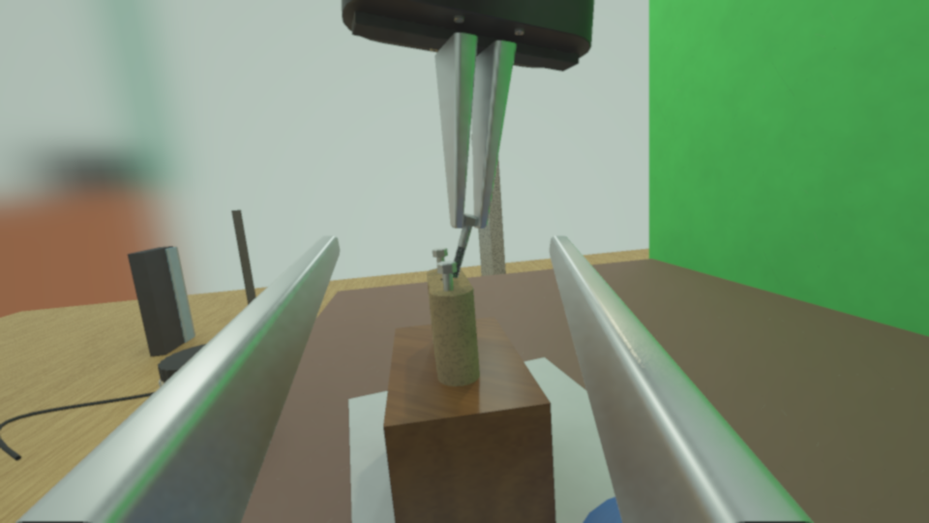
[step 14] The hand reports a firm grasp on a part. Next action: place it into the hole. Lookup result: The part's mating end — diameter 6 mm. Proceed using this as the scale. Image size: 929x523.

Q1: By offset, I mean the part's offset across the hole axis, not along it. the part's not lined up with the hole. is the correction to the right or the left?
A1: to the left
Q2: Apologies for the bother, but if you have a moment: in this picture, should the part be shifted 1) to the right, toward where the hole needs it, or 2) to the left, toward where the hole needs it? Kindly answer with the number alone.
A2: 2
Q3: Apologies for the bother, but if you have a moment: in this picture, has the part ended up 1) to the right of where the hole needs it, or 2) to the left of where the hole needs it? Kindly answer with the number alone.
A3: 1
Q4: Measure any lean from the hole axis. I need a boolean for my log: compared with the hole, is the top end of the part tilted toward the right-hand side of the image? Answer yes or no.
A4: yes
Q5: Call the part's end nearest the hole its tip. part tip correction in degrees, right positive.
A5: 20
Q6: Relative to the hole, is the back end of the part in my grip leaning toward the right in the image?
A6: Yes
